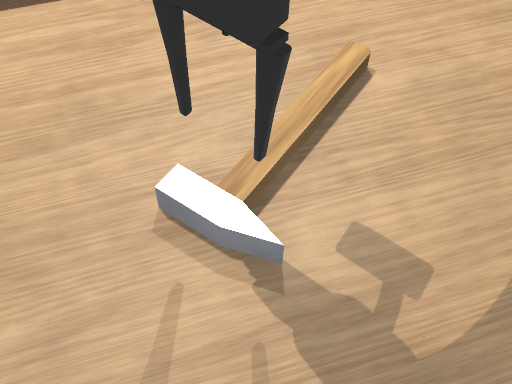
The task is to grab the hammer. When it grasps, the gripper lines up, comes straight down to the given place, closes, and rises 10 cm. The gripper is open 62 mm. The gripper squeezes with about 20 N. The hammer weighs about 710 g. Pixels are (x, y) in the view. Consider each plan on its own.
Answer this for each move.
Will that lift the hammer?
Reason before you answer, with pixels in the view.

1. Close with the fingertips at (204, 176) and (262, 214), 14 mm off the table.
Way in: clear.
The fingers overlap it by 9 mm from their tips.
Width at the pads: 26 mm
Once gripped, the pads press on it head-on.
Weight: about 710 g
Center of mass: (223, 200), 10 mm horizontally from the middle of where it's gripped
The pads can hold that.
Answer: Yes

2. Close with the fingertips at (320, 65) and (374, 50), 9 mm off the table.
Way in: clear.
The fingers overlap it by 13 mm from their tips.
They meet a corner or a slope.
That's too steep for friction to hold.
Answer: No

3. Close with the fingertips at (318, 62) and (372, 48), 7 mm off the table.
Way in: clear.
The fingers overlap it by 15 mm from their tips.
They meet a corner or a slope.
That's too steep for friction to hold.
Answer: No

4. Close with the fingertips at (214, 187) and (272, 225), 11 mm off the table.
Way in: clear.
The fingers overlap it by 11 mm from their tips.
Width at the pads: 26 mm
Once gripped, the pads press on it head-on.
Weight: about 710 g
Center of mass: (223, 200), 8 mm horizontally from the middle of where it's gripped
The pads can hold that.
Answer: Yes
